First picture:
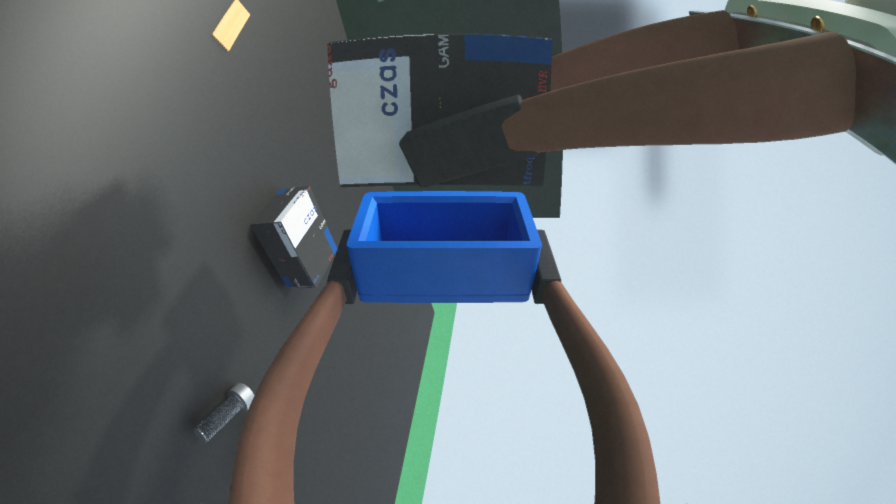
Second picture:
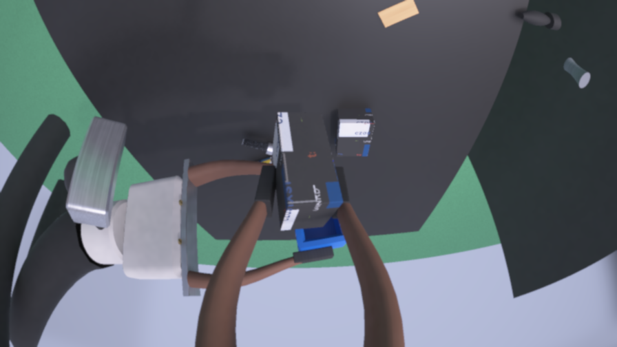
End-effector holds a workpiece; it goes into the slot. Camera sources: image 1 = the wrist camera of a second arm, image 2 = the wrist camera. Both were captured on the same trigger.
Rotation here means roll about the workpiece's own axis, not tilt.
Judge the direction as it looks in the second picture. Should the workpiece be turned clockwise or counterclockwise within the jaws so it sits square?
clockwise

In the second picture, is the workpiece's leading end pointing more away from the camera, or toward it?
away

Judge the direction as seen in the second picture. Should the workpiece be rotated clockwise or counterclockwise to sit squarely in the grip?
clockwise
